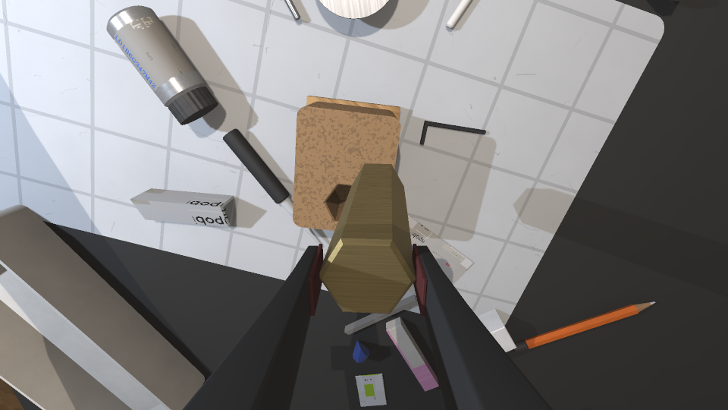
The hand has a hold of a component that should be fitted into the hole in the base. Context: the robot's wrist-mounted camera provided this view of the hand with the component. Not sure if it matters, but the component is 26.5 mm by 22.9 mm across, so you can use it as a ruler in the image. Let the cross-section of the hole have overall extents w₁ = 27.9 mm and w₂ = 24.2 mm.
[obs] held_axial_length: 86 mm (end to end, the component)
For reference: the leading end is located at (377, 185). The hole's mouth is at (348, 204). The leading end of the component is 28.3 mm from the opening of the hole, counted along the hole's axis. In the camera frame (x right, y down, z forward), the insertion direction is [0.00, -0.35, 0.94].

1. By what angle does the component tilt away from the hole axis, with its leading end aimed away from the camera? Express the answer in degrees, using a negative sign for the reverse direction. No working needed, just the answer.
0
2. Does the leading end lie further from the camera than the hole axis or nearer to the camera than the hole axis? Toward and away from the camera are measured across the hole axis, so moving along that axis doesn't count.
Nearer
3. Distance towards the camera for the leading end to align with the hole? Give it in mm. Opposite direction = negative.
-23
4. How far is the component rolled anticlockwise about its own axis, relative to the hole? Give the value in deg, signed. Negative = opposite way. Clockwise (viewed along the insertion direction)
7
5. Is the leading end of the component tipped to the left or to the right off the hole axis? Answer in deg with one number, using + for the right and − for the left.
4
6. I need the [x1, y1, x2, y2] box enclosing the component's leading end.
[356, 165, 399, 204]
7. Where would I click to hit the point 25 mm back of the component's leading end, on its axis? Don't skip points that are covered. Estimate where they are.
(375, 202)
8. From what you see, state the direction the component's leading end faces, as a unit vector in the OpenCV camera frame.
[0.06, -0.34, 0.94]
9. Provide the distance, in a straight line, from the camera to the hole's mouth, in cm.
20.2 cm
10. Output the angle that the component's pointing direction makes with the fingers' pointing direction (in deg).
4
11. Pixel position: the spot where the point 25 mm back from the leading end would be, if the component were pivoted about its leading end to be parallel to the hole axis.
(379, 202)
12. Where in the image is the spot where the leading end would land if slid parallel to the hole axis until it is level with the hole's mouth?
(376, 170)
